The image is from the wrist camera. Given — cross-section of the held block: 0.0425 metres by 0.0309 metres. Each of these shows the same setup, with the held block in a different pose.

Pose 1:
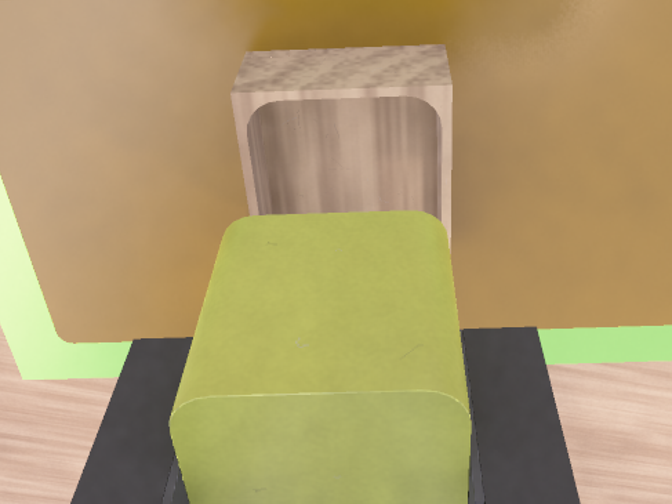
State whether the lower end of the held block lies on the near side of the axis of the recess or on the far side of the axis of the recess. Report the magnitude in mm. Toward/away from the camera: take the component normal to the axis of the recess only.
0.0 mm

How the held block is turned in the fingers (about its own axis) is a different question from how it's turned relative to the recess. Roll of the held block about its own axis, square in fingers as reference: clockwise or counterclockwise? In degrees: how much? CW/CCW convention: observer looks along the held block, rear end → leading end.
0°

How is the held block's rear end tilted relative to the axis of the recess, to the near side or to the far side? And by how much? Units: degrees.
0°
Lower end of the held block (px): (342, 330)

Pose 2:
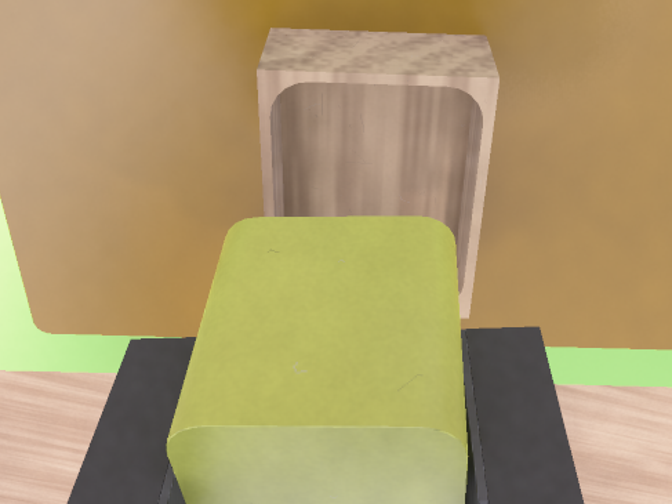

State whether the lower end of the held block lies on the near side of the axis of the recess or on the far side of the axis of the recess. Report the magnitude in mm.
5.8 mm to the far side

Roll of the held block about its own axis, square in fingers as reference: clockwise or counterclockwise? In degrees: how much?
0°

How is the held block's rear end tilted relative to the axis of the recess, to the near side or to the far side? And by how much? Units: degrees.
7° to the far side
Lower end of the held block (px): (348, 325)

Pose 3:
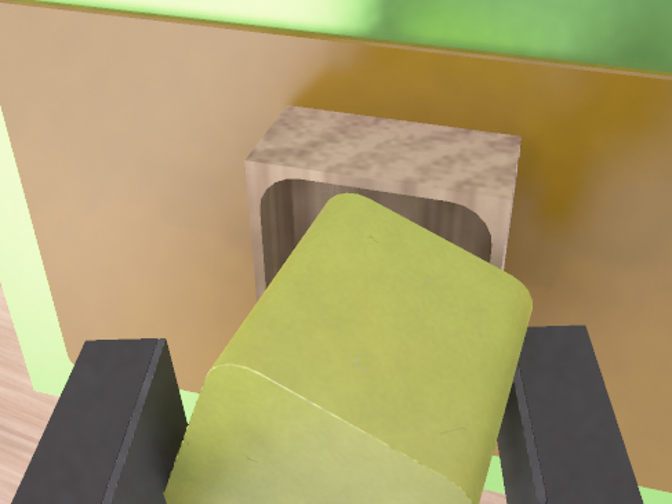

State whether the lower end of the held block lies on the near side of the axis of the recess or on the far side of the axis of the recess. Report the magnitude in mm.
1.1 mm to the near side

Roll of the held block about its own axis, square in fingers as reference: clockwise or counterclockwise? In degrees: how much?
23° clockwise

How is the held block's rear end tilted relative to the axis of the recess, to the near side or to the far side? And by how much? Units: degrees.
4° to the far side
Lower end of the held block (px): (384, 331)

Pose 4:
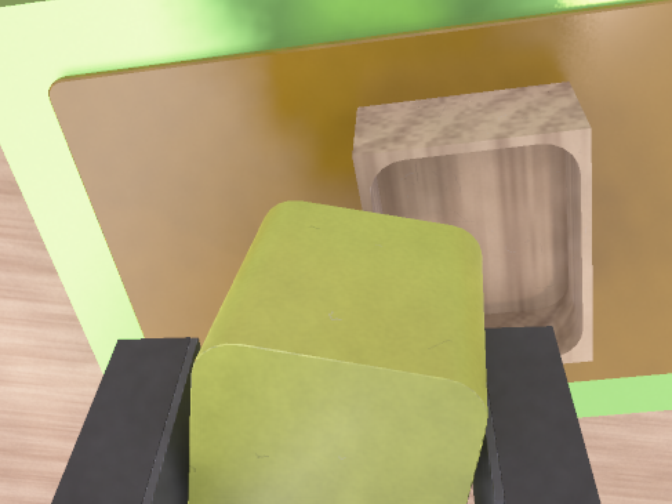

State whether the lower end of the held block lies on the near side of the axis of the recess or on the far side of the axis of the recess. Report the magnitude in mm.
2.6 mm to the near side

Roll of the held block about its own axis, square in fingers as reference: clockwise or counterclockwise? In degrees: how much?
10° clockwise

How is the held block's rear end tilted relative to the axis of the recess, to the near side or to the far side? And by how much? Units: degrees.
5° to the near side
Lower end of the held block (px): (358, 336)

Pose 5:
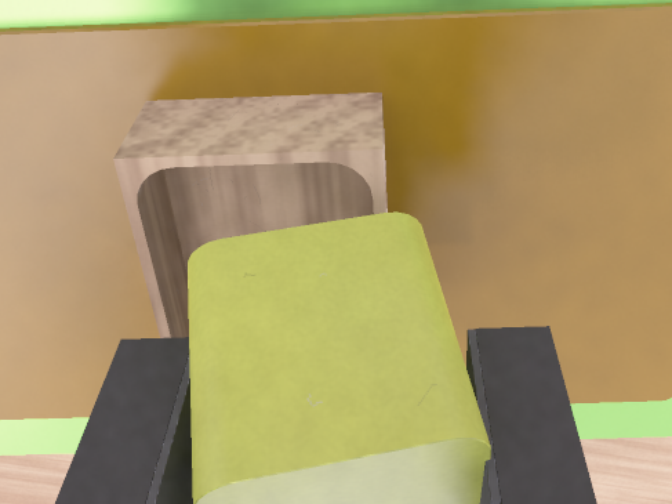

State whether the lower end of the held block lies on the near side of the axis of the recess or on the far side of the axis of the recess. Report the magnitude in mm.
1.4 mm to the near side

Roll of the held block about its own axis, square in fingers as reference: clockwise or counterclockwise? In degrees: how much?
1° clockwise

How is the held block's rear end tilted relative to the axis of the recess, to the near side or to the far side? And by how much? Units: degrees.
10° to the far side
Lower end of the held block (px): (317, 321)

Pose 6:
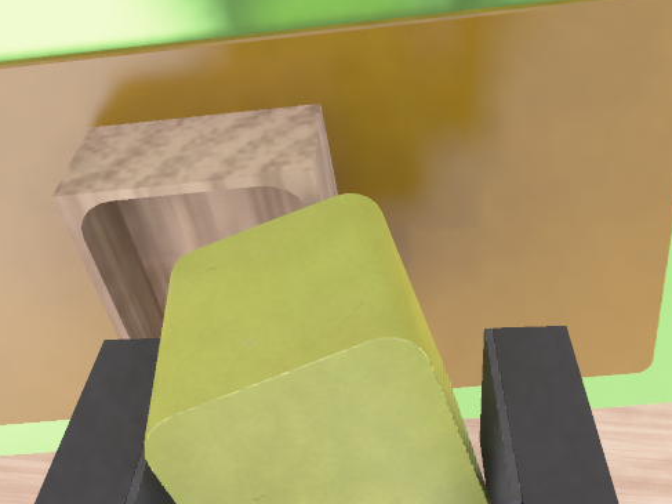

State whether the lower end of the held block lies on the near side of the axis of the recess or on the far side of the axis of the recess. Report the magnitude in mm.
3.8 mm to the near side

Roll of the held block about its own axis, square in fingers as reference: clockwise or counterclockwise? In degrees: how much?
17° counterclockwise

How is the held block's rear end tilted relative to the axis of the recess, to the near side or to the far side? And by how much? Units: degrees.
12° to the near side
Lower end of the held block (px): (320, 336)

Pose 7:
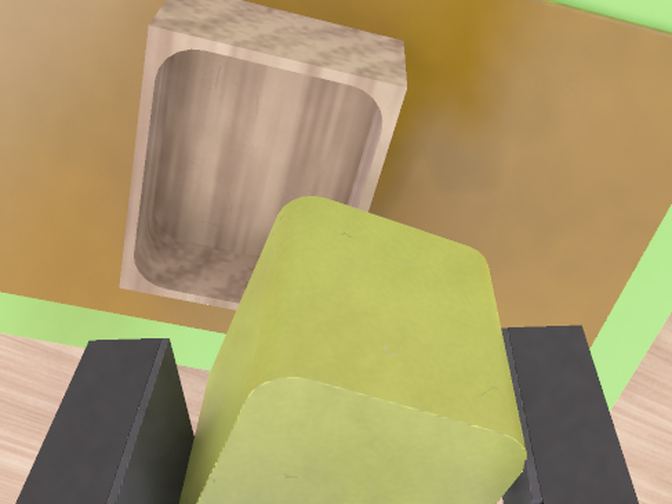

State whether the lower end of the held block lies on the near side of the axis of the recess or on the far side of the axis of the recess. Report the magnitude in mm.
10.2 mm to the far side

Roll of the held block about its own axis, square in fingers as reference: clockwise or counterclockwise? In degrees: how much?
25° clockwise

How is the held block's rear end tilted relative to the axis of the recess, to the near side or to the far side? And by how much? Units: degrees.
0°
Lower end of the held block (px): (341, 329)

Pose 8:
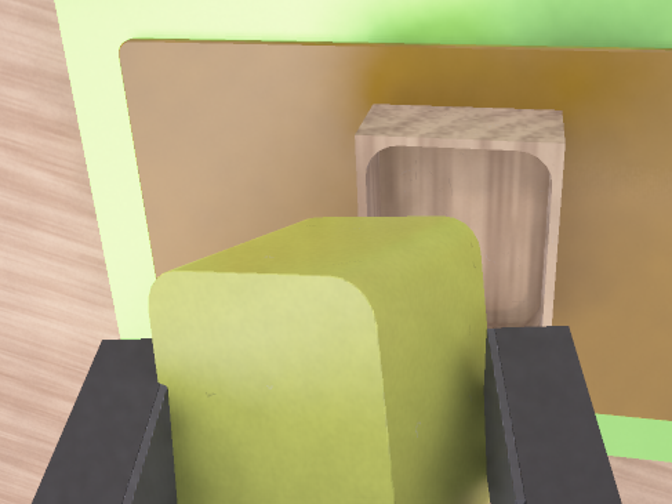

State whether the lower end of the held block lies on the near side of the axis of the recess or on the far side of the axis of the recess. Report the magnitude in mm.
1.2 mm to the near side

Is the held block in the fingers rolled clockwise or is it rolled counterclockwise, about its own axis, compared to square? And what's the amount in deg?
4° counterclockwise

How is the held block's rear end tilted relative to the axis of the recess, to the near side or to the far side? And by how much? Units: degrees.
10° to the near side
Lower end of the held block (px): (391, 356)
